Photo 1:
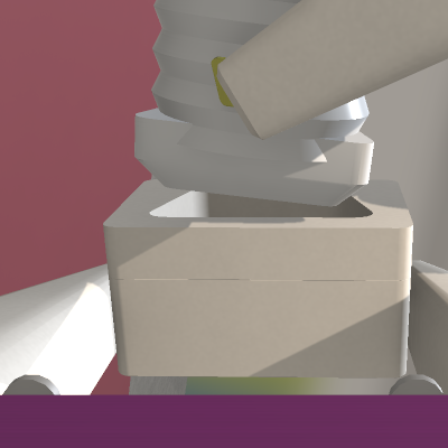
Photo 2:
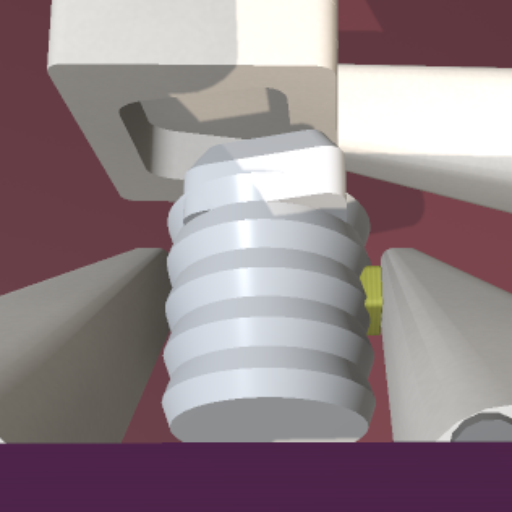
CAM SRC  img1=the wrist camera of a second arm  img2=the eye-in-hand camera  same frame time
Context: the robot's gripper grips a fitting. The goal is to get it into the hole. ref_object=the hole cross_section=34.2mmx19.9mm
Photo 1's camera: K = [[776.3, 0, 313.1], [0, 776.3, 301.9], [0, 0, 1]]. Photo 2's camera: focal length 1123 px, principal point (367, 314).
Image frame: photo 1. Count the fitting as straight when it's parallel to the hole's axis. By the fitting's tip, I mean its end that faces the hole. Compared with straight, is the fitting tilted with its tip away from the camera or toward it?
It's tilted with its tip away from the camera.

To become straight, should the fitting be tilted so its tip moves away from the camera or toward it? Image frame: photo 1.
It should be tilted so its tip moves toward the camera.

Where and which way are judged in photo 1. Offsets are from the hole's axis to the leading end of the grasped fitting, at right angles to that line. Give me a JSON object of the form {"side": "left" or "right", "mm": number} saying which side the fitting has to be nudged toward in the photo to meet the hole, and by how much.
{"side": "right", "mm": 1.6}

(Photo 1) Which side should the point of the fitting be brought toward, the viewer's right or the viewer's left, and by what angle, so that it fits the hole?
The viewer's right, 6°

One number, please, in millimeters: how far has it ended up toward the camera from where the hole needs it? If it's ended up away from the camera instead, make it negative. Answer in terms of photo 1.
+7.0 mm

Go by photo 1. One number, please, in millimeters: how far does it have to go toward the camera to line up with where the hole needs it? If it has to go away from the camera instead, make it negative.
-7.0 mm

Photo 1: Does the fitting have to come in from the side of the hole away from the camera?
No
